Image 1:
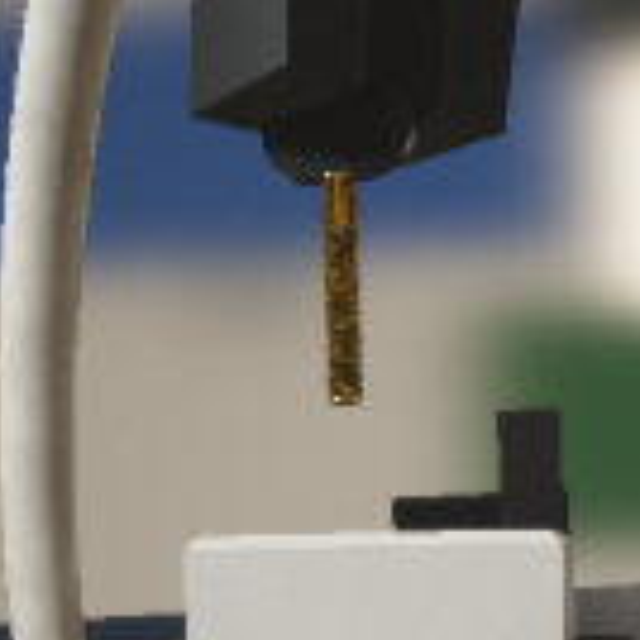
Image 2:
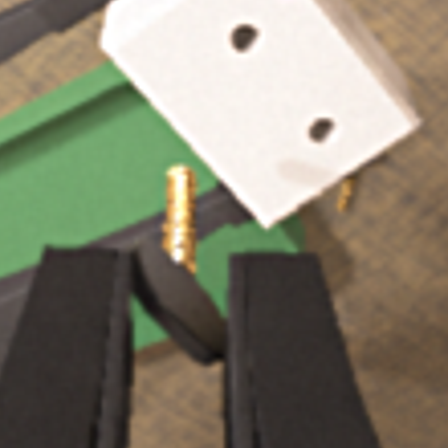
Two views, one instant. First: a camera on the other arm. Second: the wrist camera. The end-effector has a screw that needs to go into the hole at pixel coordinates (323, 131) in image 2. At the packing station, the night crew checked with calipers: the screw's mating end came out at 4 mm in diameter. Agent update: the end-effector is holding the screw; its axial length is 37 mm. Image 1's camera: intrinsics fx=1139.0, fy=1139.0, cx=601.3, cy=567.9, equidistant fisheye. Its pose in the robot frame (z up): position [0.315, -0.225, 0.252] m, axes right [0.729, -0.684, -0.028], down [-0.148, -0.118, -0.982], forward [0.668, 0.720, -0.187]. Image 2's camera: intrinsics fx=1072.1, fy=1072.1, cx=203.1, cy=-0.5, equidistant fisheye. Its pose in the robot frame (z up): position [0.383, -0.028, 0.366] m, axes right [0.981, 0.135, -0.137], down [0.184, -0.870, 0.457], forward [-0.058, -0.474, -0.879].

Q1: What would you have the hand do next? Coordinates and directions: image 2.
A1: Swing the screw's rear end 4° farther from the camera, pivoting on its leading end. Move the screw 20.9 mm right and 2.4 mm farther from the camera. Then guide it straight in.
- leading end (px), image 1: (346, 402)
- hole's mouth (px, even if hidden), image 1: (488, 533)
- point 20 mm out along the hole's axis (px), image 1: (486, 364)
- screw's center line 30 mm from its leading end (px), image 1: (339, 140)
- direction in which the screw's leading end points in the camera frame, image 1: [0.07, 1.00, -0.03]
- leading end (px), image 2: (182, 178)
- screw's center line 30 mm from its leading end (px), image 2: (179, 297)
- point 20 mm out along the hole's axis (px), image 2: (338, 202)
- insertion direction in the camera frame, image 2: [0.00, -0.37, 0.93]
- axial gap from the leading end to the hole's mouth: 13.8 mm
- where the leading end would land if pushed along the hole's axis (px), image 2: (183, 131)
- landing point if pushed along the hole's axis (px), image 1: (346, 533)
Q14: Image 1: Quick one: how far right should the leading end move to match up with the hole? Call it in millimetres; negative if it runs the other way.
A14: 15.8
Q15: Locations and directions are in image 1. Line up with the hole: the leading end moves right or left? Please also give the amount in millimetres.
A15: right, 15.8 mm
